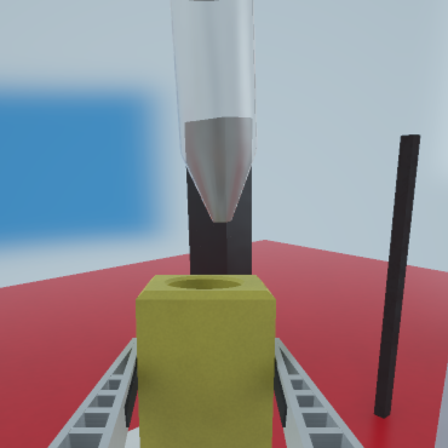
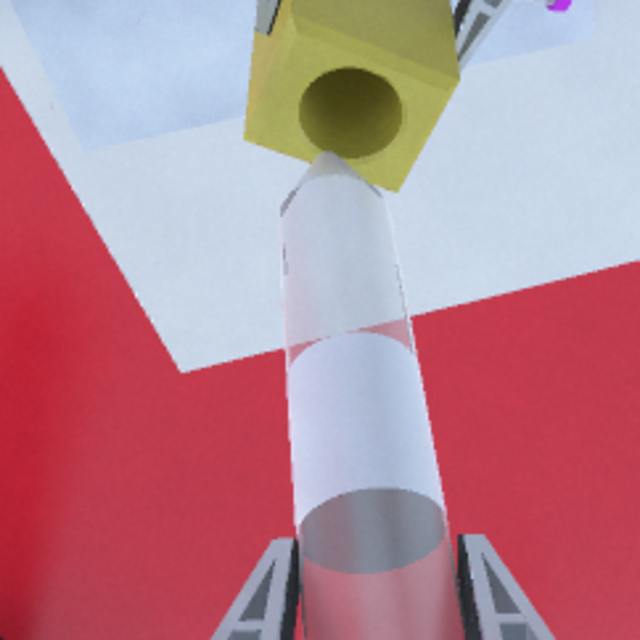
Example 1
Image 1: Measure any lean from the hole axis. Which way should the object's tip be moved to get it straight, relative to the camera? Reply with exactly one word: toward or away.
toward
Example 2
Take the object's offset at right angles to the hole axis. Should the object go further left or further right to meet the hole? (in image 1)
left
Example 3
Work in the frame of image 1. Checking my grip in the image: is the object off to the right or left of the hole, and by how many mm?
Right, 5.2 mm
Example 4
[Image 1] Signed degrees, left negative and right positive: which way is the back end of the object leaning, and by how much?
-3°
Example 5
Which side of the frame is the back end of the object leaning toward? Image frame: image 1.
Left
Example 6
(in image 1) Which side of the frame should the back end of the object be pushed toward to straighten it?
Right
